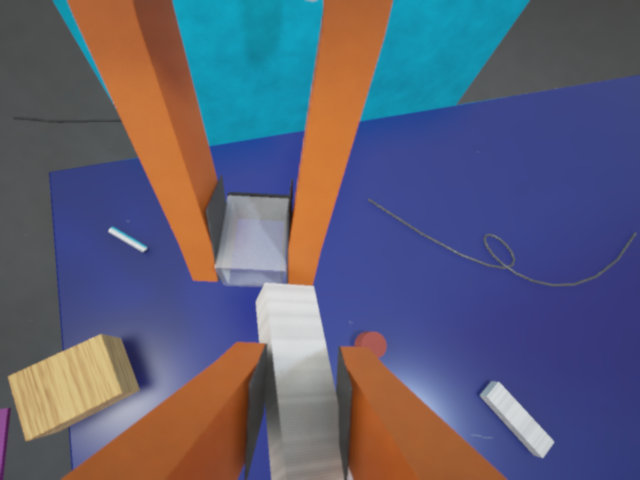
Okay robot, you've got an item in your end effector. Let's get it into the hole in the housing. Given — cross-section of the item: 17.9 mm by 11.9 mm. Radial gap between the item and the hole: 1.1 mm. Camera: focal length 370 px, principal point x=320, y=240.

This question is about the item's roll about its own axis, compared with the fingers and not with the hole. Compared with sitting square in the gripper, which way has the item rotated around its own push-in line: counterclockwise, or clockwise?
It has rotated clockwise, by 19 degrees.

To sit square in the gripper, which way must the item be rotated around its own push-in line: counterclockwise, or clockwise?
It must be rotated counterclockwise, by 19 degrees.

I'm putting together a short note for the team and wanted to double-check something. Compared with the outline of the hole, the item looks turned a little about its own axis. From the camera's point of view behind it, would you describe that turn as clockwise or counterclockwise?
Clockwise

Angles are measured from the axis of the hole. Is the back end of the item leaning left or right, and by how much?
Right, 10°

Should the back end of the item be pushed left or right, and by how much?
Left, 10°

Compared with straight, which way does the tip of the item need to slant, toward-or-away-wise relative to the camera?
Toward the camera

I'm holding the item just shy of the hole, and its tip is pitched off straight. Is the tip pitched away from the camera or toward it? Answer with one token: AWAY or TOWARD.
AWAY

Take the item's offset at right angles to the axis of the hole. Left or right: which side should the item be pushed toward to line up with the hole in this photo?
left
